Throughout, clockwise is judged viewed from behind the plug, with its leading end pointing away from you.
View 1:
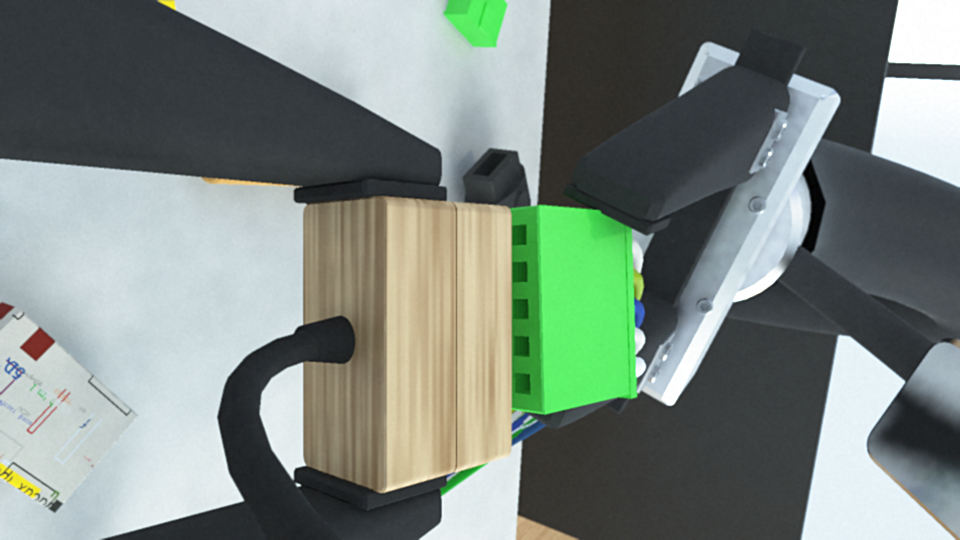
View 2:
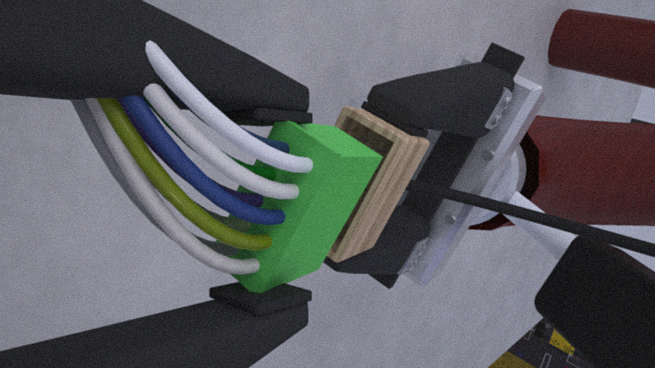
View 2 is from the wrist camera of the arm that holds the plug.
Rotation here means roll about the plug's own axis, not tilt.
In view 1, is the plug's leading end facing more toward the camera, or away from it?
toward

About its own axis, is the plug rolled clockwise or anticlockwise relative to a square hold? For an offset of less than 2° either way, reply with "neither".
clockwise
